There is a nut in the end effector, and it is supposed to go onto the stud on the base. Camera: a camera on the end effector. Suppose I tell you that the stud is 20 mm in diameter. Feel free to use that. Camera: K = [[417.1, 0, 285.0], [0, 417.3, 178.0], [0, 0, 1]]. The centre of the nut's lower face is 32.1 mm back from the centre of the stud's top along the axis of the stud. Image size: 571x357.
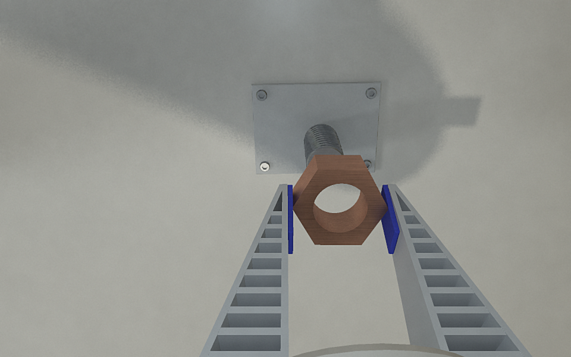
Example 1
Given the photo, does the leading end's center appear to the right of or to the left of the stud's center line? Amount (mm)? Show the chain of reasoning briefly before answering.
Leading end at [335, 190], stud at [326, 165]
Gap along the axis ≈ 32.1 mm
Pushed straight on, it lands at [328, 161]
Its miss has a component of 3.4 px to the right
Scale that way ≈ 2.05 px/mm
Offset = 3.4 / 2.05 = 1.7 mm
Answer: Right, 1.7 mm

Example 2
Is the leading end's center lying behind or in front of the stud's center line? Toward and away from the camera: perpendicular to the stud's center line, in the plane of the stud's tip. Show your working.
Leading end at [335, 190], stud at [326, 165]
Gap along the axis ≈ 32.1 mm
Pushed straight on, it lands at [328, 161]
Its miss has a component of 2.8 px toward the viewer
Scale that way ≈ 1.87 px/mm
Offset = 2.8 / 1.87 = 1.5 mm
Answer: In front
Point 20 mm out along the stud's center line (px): [329, 182]
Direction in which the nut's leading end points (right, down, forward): [0.00, -0.38, 0.93]
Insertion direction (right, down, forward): [0.01, -0.42, 0.91]
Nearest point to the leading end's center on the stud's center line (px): [332, 194]
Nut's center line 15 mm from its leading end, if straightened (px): [339, 208]
